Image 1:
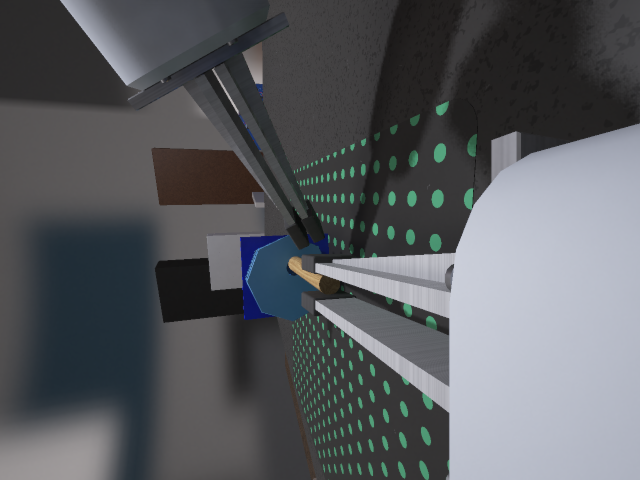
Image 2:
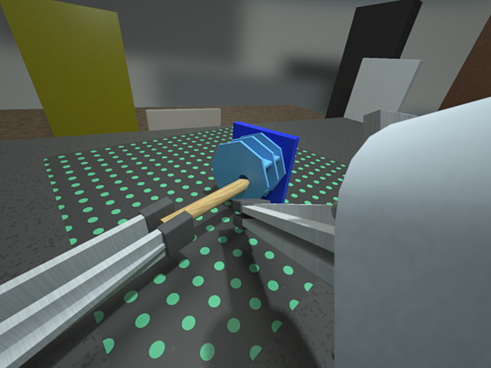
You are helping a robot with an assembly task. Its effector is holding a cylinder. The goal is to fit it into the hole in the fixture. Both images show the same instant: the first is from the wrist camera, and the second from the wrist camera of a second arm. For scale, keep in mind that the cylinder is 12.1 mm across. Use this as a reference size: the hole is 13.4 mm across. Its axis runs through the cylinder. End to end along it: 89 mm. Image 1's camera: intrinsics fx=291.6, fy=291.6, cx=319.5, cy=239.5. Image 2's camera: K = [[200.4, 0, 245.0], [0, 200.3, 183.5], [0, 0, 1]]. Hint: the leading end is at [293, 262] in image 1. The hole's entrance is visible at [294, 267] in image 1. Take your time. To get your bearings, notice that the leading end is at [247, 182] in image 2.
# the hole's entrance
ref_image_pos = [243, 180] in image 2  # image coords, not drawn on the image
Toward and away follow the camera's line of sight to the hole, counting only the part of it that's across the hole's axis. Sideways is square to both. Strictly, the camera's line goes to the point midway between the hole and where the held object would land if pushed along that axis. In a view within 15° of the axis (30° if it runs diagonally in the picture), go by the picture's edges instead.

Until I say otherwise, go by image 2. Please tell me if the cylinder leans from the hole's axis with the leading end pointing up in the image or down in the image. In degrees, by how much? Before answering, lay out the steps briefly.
Leading end at [247, 182]
50 mm back along its center line: [207, 203]
If it were straight, that would be at [212, 205]
The difference has a component of 3.9 px up in the image
At about 1.22 px/mm, that's 3.9 / 1.22 = 3.2 mm
Its back end leans asin(3.2 / 50) = 4° that way, so its leading end points down in the image
So: down, 4 degrees
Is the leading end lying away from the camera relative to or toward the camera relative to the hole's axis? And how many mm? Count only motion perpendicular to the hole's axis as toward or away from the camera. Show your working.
Leading end at [247, 182], hole at [243, 180]
Gap along the axis ≈ 0.4 mm
Pushed straight in, it lands at [247, 182]
Its miss has a component of 2.4 px toward the camera
Scale that way ≈ 0.74 px/mm
Offset = 2.4 / 0.74 = 3.2 mm
So: toward, 3.2 mm
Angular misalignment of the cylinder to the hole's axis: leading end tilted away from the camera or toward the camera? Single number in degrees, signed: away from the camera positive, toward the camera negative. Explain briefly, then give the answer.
Leading end at [247, 182]
50 mm back along its center line: [207, 203]
If it were straight, that would be at [212, 205]
The difference has a component of 3.3 px away from the camera
At about 0.73 px/mm, that's 3.3 / 0.73 = 4.5 mm
Its back end leans asin(4.5 / 50) = 5° that way, so its leading end points toward the camera
So: -5
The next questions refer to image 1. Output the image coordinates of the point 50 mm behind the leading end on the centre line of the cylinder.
[310, 272]
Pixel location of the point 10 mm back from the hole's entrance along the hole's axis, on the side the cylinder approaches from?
[296, 268]
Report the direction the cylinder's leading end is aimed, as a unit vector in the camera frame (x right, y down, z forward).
[-0.30, -0.06, 0.95]
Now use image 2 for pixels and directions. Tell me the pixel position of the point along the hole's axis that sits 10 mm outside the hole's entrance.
[237, 184]
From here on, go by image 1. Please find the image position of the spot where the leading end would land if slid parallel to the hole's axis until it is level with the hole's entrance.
[293, 262]
